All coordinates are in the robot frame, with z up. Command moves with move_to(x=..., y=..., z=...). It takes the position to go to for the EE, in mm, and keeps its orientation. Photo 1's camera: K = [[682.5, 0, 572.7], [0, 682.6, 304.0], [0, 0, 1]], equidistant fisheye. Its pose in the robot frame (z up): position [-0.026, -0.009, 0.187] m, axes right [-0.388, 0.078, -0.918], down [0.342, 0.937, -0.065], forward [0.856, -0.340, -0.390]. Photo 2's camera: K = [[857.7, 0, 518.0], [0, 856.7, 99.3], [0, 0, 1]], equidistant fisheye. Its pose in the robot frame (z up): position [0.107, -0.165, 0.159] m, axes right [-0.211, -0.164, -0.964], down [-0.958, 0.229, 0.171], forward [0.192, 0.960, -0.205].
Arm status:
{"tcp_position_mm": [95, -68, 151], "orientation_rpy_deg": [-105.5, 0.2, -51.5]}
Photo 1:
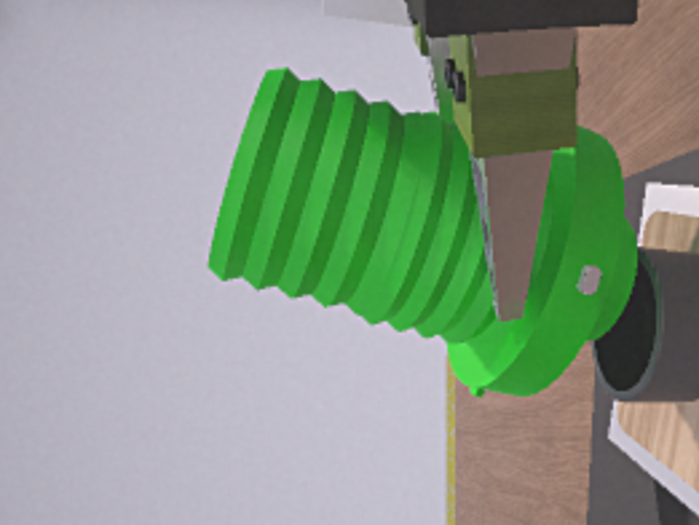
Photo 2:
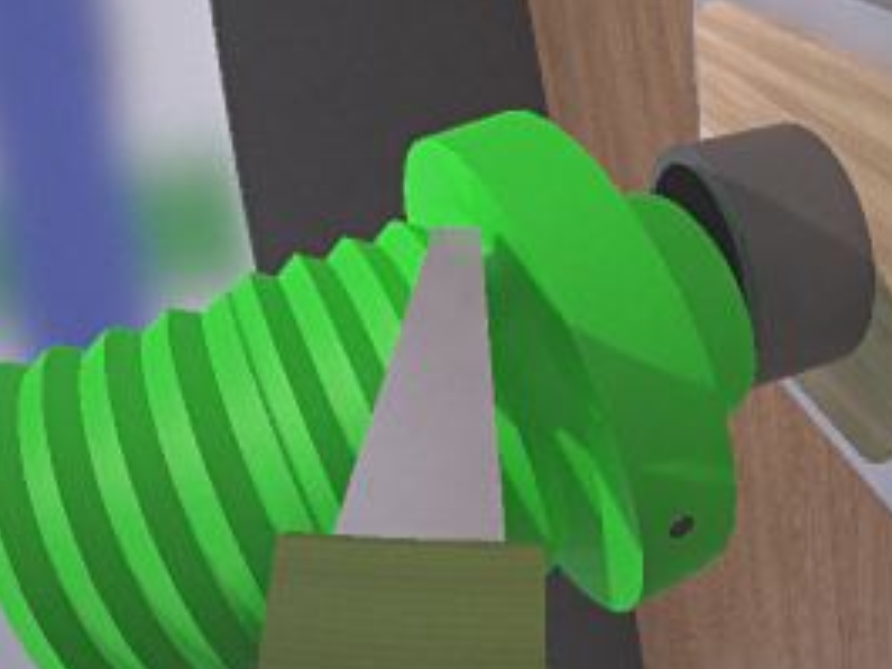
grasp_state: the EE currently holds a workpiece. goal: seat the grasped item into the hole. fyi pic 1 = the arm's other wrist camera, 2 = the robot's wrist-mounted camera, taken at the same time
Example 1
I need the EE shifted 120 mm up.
move_to(x=95, y=-68, z=271)
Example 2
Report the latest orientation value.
[-105.5, 0.2, -51.5]
